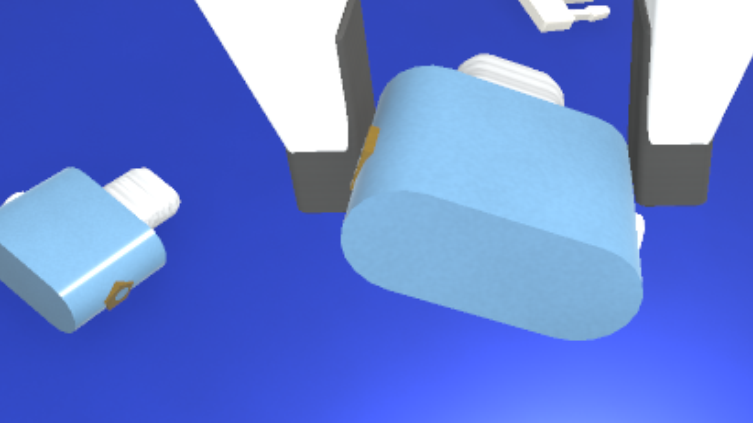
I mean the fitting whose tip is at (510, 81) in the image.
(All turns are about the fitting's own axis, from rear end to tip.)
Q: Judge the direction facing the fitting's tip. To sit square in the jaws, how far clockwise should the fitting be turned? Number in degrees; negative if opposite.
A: 22
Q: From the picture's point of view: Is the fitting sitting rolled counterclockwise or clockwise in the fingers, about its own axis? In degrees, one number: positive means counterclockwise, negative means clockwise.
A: -22
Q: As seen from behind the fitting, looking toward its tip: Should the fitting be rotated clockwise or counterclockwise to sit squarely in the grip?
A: counterclockwise
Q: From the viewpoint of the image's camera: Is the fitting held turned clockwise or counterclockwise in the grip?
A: clockwise
